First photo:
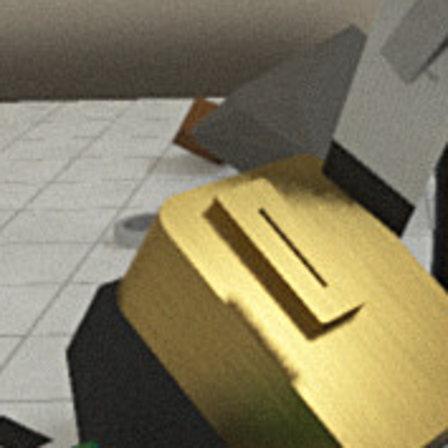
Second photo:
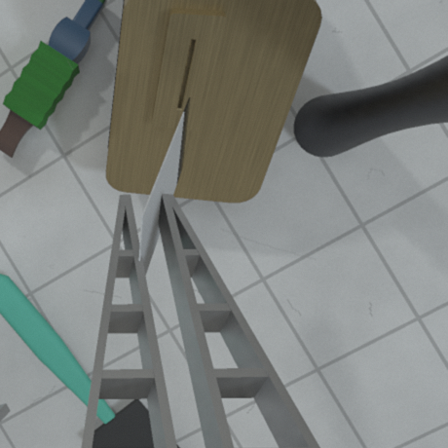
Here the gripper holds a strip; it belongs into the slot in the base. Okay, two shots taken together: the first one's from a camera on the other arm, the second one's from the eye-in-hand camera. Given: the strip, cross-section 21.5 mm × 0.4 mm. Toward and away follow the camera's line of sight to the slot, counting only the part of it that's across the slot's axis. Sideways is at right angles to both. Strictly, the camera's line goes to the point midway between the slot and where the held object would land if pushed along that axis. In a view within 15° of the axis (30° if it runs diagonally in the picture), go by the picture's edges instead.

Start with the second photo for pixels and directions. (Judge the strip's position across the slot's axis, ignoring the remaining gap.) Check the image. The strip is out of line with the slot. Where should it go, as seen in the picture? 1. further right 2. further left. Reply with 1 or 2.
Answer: 1
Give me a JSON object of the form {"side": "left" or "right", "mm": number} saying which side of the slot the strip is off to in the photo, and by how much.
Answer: {"side": "left", "mm": 1.3}
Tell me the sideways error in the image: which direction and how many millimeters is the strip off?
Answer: Left, 1.3 mm
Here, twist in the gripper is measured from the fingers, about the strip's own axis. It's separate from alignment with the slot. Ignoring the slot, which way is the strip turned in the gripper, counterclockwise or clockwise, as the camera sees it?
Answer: It's turned counterclockwise in the gripper.
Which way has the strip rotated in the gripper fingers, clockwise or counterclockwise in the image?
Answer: Counterclockwise
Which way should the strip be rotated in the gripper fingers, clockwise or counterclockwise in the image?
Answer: Clockwise
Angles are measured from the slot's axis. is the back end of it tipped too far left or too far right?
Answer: left
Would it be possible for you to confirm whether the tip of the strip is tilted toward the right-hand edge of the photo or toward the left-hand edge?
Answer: It is tilted toward the right-hand edge.
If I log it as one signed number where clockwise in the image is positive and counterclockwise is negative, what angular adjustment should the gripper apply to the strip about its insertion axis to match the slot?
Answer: 5°
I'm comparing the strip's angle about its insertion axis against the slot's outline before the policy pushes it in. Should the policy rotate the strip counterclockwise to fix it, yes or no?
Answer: No.
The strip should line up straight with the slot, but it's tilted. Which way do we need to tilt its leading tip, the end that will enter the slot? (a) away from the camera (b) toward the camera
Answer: b
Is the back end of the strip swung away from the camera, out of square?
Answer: No
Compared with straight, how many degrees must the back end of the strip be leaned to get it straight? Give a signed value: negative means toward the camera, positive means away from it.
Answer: +9°
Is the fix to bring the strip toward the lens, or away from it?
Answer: Toward the lens, 6.6 mm.
